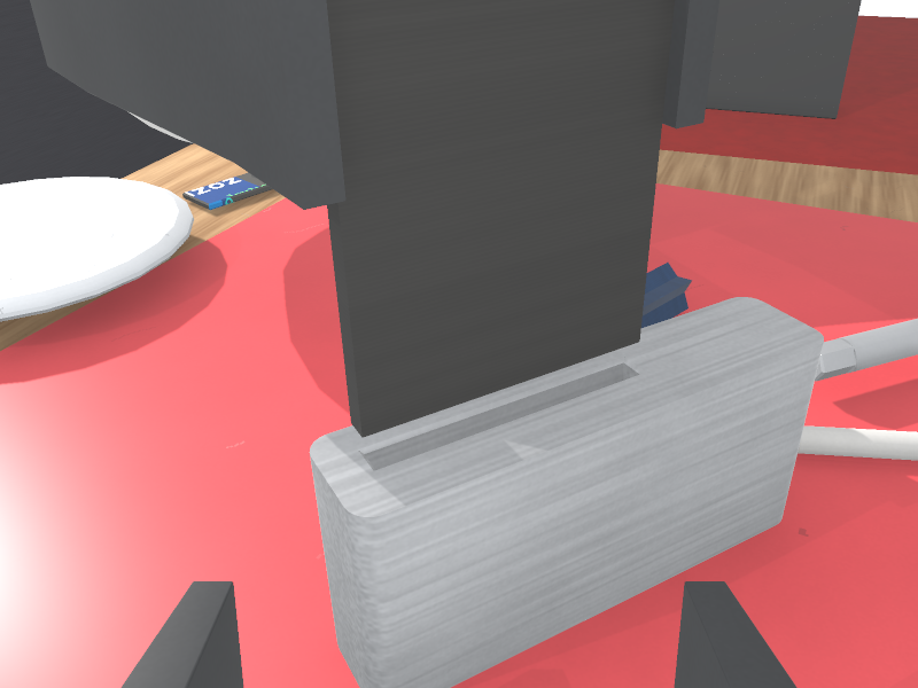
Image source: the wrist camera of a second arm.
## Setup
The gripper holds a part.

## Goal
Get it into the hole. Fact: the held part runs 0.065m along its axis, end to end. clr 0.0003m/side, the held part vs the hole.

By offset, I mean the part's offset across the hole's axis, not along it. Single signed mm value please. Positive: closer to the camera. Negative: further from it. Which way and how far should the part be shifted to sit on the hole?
-4
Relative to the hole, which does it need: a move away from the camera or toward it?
away
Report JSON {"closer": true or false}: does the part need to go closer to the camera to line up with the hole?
{"closer": false}
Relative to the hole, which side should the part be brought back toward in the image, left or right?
Right
